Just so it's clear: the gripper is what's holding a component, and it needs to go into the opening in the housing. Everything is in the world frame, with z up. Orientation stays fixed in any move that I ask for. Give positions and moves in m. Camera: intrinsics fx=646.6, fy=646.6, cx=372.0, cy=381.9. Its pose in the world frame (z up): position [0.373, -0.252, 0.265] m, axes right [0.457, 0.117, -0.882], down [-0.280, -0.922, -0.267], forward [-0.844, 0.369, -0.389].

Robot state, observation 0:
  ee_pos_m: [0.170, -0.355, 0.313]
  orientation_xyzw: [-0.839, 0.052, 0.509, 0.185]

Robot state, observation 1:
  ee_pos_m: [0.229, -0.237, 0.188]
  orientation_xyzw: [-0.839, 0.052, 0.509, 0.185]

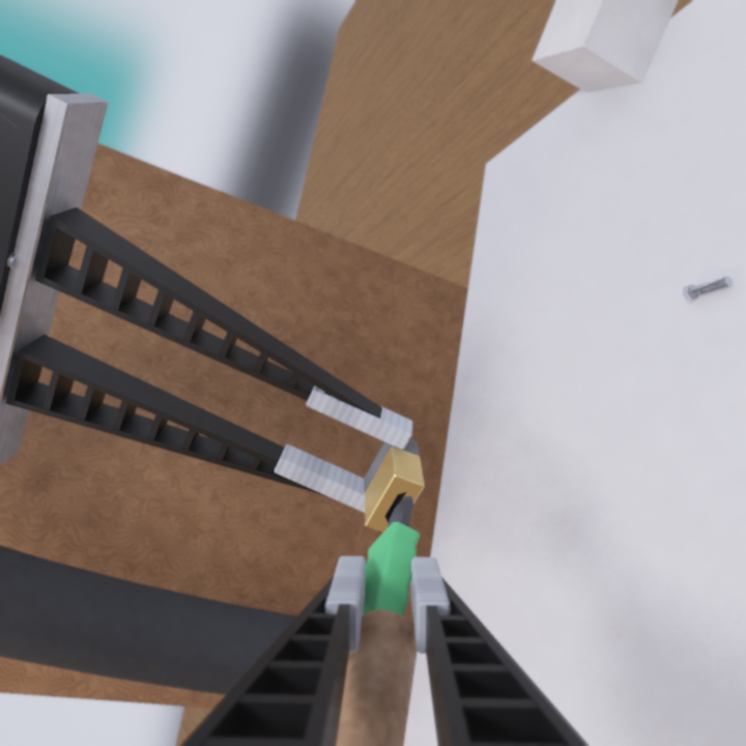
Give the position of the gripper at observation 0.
[0.170, -0.355, 0.313]

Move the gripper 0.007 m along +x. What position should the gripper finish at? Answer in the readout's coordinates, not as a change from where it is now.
[0.236, -0.237, 0.188]

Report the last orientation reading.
[-0.839, 0.052, 0.509, 0.185]
